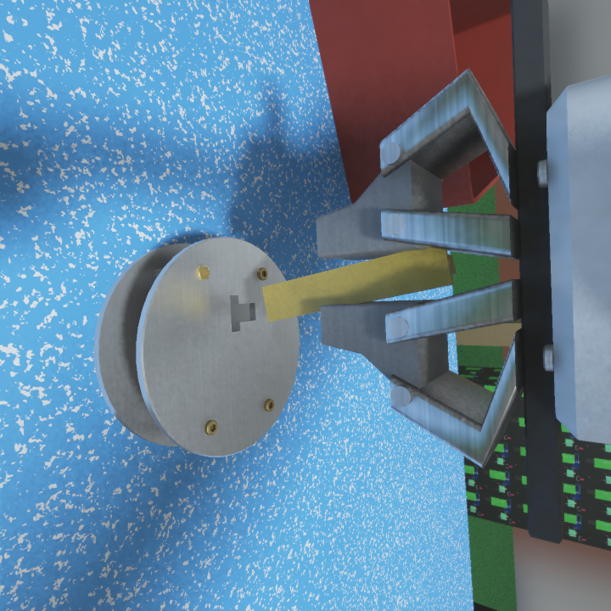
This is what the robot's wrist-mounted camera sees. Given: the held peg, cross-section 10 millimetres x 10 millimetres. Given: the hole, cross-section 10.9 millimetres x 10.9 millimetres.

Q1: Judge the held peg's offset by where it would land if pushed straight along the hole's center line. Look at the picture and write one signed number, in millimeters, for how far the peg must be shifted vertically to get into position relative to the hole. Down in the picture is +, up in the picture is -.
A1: +2.4 mm
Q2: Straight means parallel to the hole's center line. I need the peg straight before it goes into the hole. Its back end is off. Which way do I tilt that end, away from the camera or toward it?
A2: Toward the camera.
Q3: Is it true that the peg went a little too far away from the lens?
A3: Yes
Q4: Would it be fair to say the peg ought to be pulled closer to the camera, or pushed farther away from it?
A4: pulled
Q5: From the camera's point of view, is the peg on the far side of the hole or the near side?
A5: The far side
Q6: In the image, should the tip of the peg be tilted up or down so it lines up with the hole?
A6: up
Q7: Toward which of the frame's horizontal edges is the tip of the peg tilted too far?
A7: Toward the bottom edge
